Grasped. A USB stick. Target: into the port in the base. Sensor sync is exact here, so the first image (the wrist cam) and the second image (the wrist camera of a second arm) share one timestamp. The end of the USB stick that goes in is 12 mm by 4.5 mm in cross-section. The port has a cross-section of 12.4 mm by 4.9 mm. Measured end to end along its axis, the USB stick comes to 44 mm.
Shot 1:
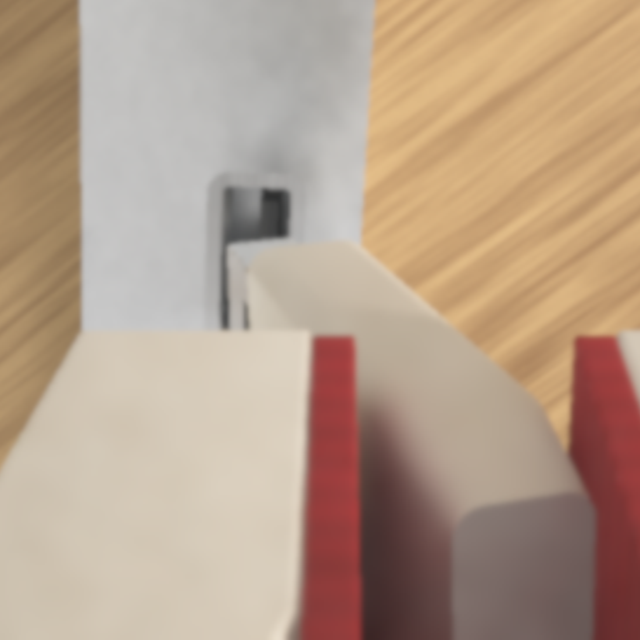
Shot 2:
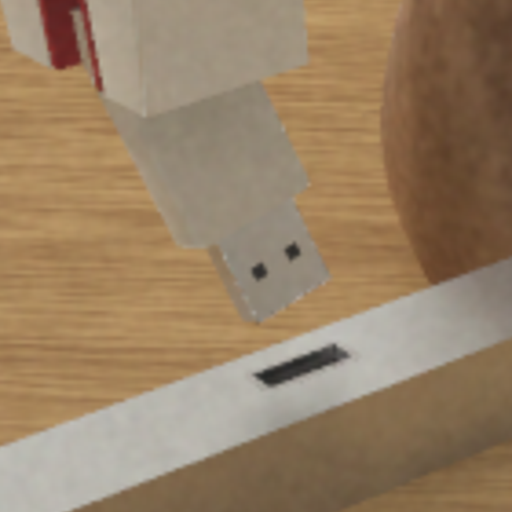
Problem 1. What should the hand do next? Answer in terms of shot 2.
Swing the USB stick's back end 16.8 degrees right and 9.7 degrees toward the camera, pivoting on its tip. Turn it 2.9 degrees clockwise, as seen from its back end. Shift the USB stick 1 mm right and 1 mm toward the camera. Then guide it straight in.

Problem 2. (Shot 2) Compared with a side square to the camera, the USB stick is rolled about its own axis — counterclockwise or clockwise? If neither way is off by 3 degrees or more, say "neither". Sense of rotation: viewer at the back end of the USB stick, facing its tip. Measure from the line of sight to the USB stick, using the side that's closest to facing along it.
Counterclockwise
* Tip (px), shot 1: [262, 327]
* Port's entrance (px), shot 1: [254, 266]
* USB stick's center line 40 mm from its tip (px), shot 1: [490, 632]
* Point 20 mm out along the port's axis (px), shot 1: [234, 417]
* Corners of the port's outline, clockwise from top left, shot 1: [222, 185], [291, 188], [284, 343], [218, 340]
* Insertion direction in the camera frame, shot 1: [0.00, -0.32, 0.95]
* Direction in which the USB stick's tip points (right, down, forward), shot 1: [-0.28, -0.13, 0.95]
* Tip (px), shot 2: [287, 300]
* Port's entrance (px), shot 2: [302, 365]
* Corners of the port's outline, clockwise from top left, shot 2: [251, 375], [334, 343], [353, 356], [270, 388]
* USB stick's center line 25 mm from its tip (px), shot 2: [198, 123]
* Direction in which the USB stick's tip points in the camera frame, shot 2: [0.35, 0.83, 0.43]
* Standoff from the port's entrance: 9 mm
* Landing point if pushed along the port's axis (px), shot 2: [297, 362]
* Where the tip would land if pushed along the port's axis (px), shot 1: [269, 266]

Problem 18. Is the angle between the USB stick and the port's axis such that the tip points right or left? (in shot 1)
Left

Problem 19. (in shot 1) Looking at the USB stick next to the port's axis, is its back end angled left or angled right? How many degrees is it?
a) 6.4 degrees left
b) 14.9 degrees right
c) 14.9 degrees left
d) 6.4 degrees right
b
